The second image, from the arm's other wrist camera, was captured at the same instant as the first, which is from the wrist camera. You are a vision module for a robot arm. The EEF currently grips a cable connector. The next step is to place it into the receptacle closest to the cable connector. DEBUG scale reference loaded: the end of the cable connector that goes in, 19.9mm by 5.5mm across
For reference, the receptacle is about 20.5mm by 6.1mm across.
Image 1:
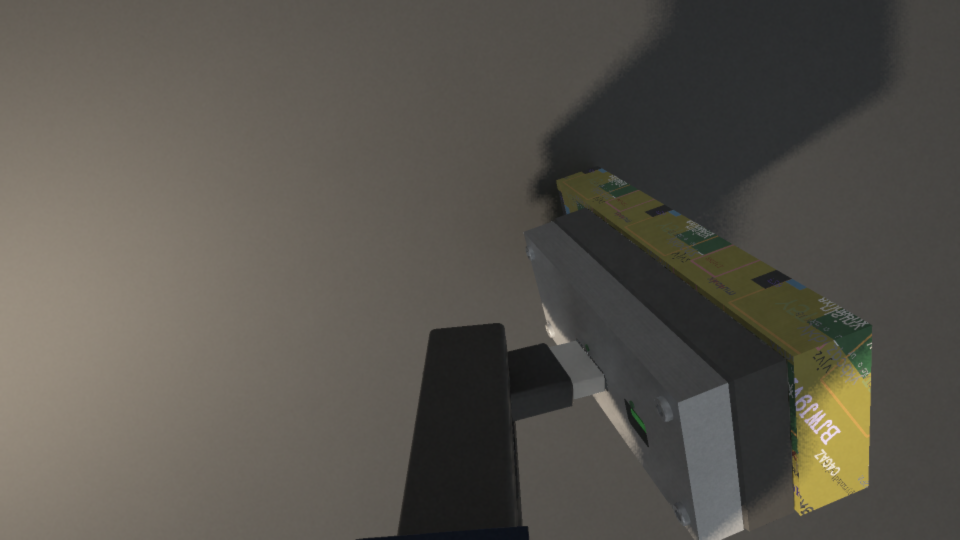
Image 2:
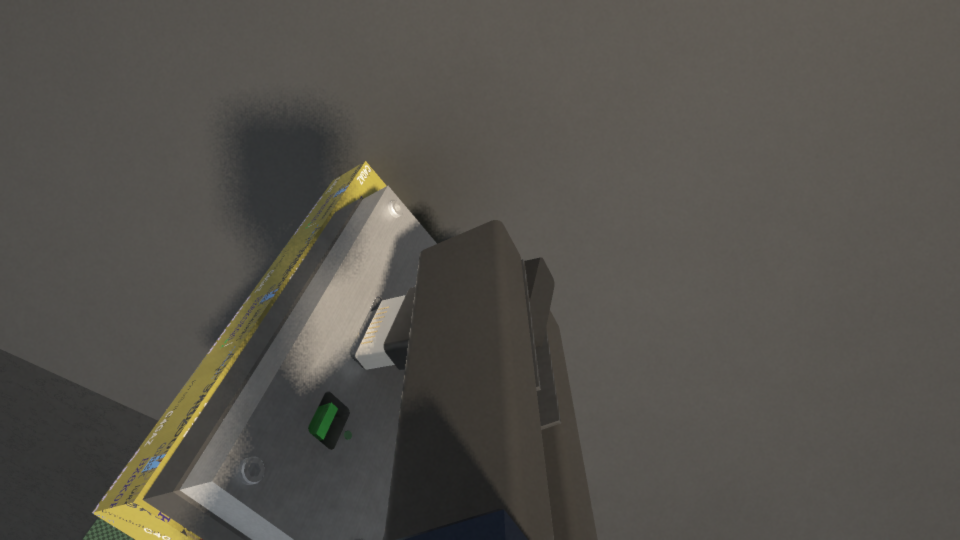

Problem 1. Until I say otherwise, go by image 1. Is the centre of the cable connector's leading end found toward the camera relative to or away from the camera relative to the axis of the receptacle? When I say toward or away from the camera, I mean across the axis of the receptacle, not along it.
toward
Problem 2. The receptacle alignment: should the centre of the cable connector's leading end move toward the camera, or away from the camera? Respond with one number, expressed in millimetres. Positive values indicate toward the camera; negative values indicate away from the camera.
-0.8
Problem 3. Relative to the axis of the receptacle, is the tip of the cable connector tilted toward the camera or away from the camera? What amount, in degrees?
6° away
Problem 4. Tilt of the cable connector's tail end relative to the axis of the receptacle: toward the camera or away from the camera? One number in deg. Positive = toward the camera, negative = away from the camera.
6
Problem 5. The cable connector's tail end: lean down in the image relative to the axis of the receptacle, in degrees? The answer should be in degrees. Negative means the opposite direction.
-6
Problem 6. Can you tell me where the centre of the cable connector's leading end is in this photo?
(590, 364)
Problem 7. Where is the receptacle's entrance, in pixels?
(591, 364)
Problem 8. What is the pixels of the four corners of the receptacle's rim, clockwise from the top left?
(576, 337), (604, 375), (608, 392), (579, 354)
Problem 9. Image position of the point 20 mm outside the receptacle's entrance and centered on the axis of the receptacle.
(526, 389)
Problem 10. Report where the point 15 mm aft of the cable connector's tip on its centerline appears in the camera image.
(540, 377)
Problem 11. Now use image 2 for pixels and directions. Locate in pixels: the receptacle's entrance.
(371, 331)
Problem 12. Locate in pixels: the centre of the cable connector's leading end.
(374, 333)
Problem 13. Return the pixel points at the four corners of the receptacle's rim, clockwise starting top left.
(377, 296), (392, 311), (365, 369), (349, 353)
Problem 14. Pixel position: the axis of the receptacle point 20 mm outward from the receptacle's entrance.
(431, 308)
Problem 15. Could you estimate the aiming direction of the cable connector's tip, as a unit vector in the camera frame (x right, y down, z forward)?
[-0.87, 0.21, 0.45]
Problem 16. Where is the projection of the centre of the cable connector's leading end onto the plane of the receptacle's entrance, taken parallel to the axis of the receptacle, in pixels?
(372, 334)
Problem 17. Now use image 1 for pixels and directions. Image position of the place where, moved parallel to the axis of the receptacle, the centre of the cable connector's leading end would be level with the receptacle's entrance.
(592, 363)
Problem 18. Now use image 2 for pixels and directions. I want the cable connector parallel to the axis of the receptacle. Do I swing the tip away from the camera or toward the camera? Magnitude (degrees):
4° away
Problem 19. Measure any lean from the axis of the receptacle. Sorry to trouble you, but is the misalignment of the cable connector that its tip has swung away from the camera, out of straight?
No
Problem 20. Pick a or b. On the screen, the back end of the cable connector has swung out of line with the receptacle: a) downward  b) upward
a
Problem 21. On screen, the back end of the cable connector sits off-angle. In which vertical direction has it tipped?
Down
